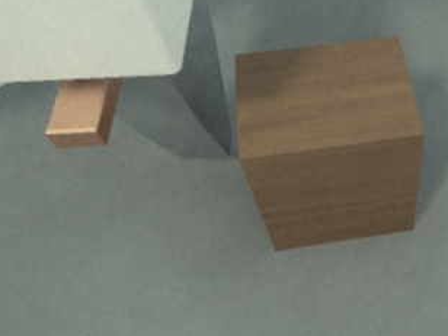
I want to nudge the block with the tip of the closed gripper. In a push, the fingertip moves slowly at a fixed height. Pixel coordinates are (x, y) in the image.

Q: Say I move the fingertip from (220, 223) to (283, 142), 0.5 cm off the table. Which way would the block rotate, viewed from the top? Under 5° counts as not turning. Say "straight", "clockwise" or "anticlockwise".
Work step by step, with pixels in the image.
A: In the image, it goes mostly up.
The center of mass is at (332, 150). Projected to the push's height, it's at (337, 188).
The push's line passes left of the center of mass.
Pushing up, left of the center of mass, turns it clockwise.
Answer: clockwise
